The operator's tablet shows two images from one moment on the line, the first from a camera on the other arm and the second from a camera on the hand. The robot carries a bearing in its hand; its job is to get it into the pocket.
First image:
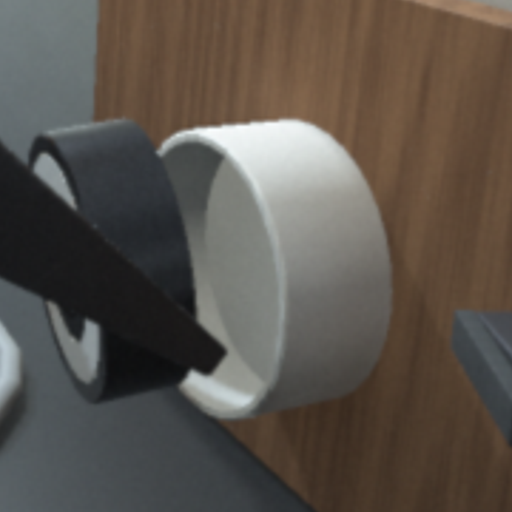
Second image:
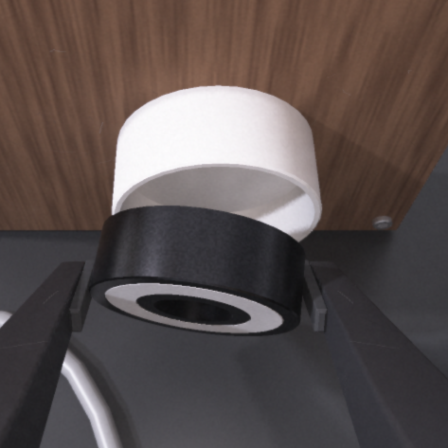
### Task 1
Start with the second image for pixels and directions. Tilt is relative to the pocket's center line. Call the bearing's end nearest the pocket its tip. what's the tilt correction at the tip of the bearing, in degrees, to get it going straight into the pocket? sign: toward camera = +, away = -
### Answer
-7°

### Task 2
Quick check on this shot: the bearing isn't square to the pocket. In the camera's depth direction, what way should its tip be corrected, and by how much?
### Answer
Away from the camera, 7°

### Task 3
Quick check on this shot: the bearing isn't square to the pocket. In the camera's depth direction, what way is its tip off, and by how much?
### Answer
Toward the camera, 7°

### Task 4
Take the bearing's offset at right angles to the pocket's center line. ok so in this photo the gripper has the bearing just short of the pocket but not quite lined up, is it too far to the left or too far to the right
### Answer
too far to the left

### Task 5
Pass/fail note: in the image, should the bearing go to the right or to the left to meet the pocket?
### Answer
To the right

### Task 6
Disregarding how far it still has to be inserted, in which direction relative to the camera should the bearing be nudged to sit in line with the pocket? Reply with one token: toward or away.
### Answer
away

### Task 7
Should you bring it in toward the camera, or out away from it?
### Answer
Out away from it

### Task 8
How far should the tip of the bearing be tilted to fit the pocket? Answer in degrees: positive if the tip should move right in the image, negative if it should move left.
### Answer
-9°

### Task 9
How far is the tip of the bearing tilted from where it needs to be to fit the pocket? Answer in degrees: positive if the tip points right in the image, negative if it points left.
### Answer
+9°
